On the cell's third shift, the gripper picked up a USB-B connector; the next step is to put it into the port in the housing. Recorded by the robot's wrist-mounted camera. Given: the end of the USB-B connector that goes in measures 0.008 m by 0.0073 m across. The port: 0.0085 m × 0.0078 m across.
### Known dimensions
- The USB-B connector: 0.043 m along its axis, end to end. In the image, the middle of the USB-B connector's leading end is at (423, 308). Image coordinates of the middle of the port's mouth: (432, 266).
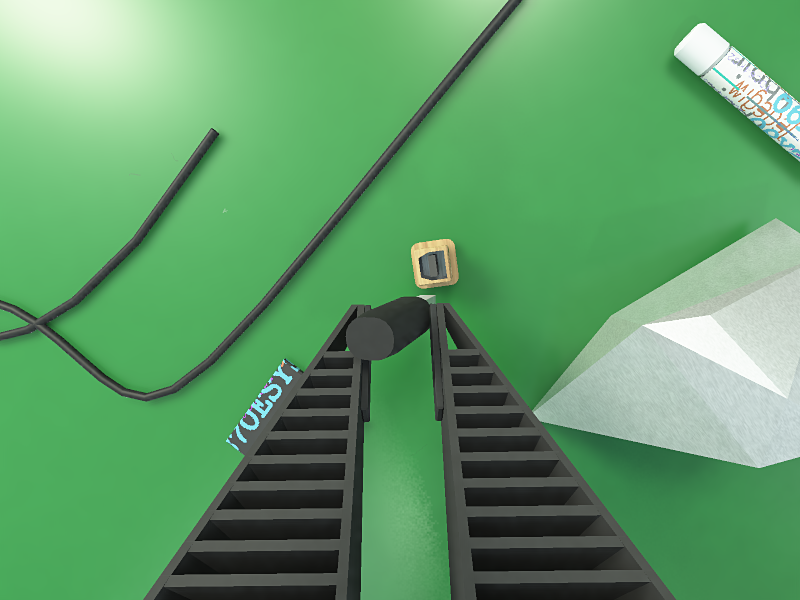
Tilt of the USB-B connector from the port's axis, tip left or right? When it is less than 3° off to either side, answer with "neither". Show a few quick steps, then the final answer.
Tip at (423, 308)
30 mm back along its center line: (389, 327)
If it were straight, that would be at (414, 326)
The difference has a component of 25.0 px left
At about 4.27 px/mm, that's 25.0 / 4.27 = 5.9 mm
Its back end leans asin(5.9 / 30) = 11° that way, so its tip points right
=> right

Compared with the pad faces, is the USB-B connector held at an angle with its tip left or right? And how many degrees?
18° right

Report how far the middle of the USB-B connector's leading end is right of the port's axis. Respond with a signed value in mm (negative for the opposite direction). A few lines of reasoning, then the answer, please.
Tip at (423, 308), port at (432, 266)
Gap along the axis ≈ 5.5 mm
Pushed straight in, it lands at (425, 305)
Its miss has a component of 7.2 px left
Scale that way ≈ 3.34 px/mm
Offset = 7.2 / 3.34 = 2.2 mm
=> -2.2

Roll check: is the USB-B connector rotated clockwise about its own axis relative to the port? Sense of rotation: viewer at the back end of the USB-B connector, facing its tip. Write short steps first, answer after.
Across its tip, its midline runs from (423, 294) to (423, 322)
Matched to the port, that would run from (421, 294) to (425, 322)
So it's rolled about 7° clockwise
=> yes

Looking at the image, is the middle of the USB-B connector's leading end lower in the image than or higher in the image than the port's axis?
lower

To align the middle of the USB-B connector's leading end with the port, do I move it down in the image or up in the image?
up
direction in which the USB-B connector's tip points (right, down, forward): [0.32, -0.15, 0.93]
